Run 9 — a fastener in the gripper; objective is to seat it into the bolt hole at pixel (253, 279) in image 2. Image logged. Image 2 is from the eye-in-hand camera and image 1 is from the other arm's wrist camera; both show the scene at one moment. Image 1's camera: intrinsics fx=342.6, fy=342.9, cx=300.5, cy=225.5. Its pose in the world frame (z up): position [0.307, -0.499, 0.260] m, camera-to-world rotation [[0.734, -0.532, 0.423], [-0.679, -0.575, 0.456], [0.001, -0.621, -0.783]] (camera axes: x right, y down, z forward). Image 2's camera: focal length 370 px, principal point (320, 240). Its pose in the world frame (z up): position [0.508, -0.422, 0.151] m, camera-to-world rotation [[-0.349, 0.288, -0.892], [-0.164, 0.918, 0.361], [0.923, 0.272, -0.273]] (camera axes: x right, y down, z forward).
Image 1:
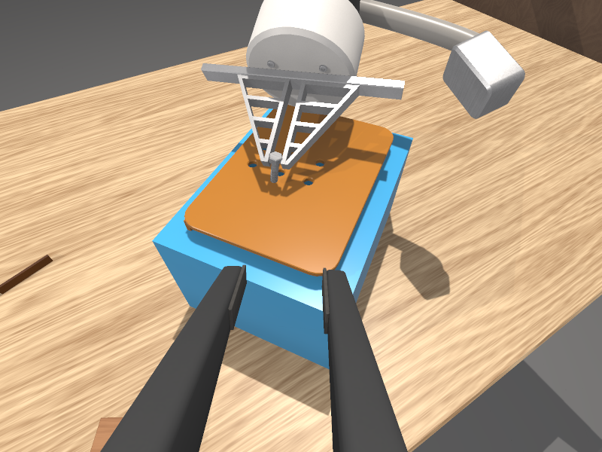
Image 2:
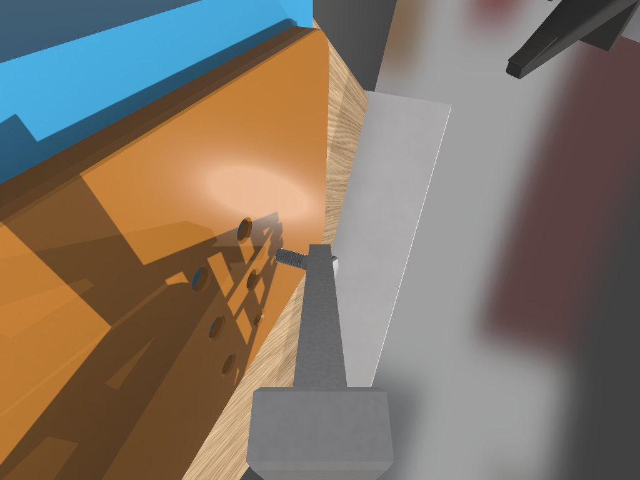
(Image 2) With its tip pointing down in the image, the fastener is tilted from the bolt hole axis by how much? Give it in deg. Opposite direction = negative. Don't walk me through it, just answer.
+1

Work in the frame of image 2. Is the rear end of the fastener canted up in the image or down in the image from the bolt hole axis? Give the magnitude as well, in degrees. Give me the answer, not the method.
1° up

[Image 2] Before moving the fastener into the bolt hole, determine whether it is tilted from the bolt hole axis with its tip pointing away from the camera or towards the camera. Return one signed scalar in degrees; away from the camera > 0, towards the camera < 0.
+7

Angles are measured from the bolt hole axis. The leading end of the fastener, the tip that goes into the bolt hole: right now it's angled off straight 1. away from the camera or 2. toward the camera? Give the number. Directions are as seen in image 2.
1

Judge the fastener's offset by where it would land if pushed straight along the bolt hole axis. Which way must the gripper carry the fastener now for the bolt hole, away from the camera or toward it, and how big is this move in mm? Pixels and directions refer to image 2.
Toward the camera, 5.9 mm.

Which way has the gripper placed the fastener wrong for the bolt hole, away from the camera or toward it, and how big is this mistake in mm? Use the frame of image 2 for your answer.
Away from the camera, 5.9 mm.
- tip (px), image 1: (273, 180)
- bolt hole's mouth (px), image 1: (279, 172)
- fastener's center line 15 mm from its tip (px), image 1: (275, 162)
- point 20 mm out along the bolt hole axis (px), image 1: (278, 148)
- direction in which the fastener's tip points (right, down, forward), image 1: [-0.12, 0.62, 0.78]
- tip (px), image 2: (278, 254)
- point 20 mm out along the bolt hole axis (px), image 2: (310, 299)
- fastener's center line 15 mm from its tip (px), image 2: (318, 266)
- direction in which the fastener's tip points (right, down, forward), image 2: [-0.90, -0.22, 0.38]
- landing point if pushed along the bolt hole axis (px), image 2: (270, 252)
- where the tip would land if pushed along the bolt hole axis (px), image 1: (274, 184)
